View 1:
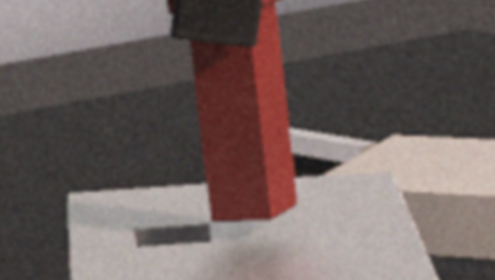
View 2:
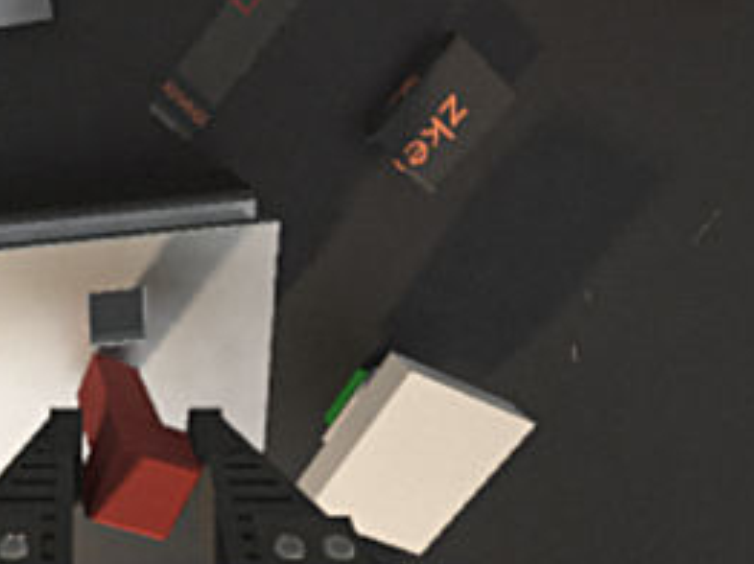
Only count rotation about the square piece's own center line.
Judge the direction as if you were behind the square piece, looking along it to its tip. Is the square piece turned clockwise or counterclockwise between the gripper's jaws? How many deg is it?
22° clockwise
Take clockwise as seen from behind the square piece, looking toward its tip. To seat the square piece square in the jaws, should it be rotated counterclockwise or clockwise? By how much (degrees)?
22° counterclockwise
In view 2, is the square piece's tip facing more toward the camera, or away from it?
away
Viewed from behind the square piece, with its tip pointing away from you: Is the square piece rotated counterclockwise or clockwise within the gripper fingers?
clockwise
